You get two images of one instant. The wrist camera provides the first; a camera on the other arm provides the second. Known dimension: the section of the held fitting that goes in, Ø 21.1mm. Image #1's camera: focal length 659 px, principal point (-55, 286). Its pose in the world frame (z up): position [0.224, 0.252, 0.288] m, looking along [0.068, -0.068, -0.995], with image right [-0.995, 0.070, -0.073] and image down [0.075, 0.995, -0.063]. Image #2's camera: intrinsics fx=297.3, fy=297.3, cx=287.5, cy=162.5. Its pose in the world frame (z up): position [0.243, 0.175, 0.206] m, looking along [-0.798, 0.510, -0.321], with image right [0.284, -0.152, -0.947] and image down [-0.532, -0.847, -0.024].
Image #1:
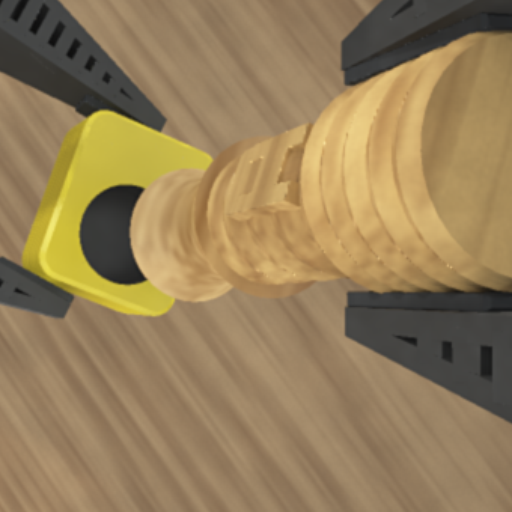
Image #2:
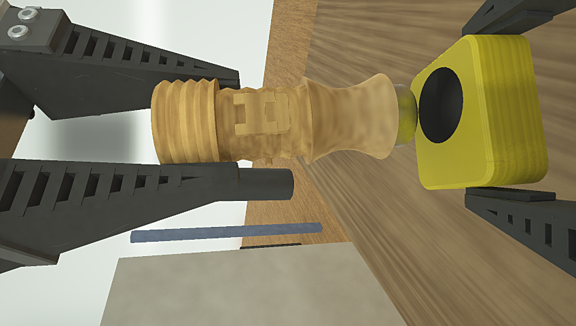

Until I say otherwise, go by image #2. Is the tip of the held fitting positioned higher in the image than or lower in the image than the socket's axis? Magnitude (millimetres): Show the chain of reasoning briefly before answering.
Tip at (401, 115), socket at (438, 106)
Gap along the axis ≈ 8.7 mm
Pushed straight in, it lands at (426, 115)
Its miss has a component of 9.1 px down in the image
Scale that way ≈ 3.05 px/mm
Offset = 9.1 / 3.05 = 3.0 mm
Answer: 3.0 mm lower

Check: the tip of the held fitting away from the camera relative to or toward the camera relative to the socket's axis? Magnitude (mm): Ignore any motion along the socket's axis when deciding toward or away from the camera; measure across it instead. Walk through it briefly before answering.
Image #2: tip at (401, 115), socket at (438, 106)
Image #1: tip at (173, 239), socket at (127, 234)
Let g be the gap along the axis, d the offset away from image #2's camera, and s the offset downward in image #2
s ≈ 3.0 mm
In image #2 it looks 10.9 mm out along the axis: 0.85 g + 0.52 d - 0.01 s = 10.9
In image #1 it looks 2.8 mm across the axis (down is positive): 0.74 d - 0.67 s = 2.8
Solving: g = 8.9 mm, d = 6.5 mm
Answer: 6.5 mm away

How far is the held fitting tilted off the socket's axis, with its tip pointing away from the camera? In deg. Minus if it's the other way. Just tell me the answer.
+2

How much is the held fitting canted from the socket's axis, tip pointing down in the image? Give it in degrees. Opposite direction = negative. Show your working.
Tip at (401, 115)
50 mm back along its center line: (255, 124)
If it were straight, that would be at (255, 118)
The difference has a component of 5.5 px down in the image
At about 3.1 px/mm, that's 5.5 / 3.1 = 1.8 mm
Its tail end leans asin(1.8 / 50) = 2° that way, so its tip points up in the image
Answer: -2

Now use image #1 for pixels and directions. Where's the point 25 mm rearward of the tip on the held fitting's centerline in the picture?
(239, 223)

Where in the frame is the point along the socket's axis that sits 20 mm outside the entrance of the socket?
(169, 227)

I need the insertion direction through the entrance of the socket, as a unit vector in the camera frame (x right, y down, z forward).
[-0.16, 0.00, 0.99]

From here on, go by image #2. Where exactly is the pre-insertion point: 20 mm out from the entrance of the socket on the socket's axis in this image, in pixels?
(377, 107)

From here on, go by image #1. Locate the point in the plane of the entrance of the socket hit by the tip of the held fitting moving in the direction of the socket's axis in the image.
(155, 241)

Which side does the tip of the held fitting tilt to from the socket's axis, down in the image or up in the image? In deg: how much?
3 deg down
